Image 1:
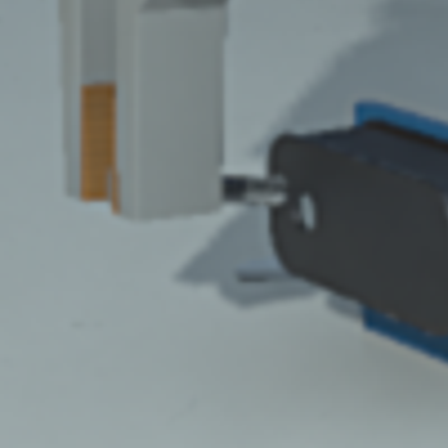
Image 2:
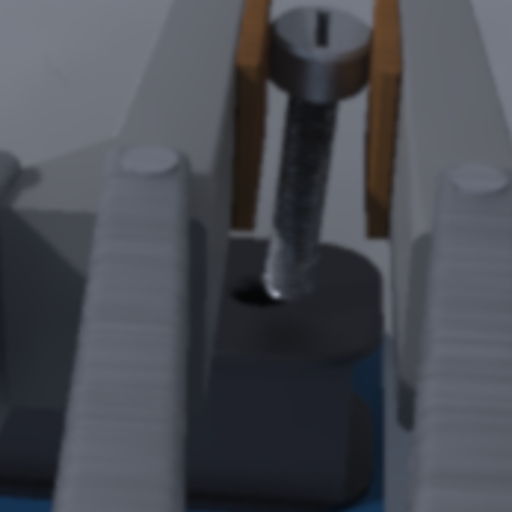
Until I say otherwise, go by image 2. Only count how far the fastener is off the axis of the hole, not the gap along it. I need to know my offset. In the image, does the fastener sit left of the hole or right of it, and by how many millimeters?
Right of it, 3 mm

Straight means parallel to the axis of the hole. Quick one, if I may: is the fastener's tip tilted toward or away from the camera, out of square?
Away

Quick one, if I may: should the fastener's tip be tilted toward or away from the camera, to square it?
Toward

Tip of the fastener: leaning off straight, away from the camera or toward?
Away

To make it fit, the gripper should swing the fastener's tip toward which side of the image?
Right

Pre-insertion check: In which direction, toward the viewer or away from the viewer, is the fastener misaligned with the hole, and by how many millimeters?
Toward the viewer, 4 mm

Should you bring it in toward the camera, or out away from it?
Out away from it

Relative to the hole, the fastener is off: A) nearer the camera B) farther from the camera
A
